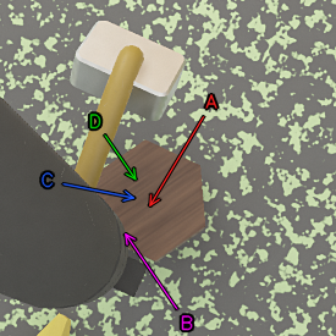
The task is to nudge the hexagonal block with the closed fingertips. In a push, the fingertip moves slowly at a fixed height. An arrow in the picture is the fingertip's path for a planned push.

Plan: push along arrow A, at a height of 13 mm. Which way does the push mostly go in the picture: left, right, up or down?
down

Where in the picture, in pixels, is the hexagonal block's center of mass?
(151, 202)

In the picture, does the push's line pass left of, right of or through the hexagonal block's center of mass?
Through it

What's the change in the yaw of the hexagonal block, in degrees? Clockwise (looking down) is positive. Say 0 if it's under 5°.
0
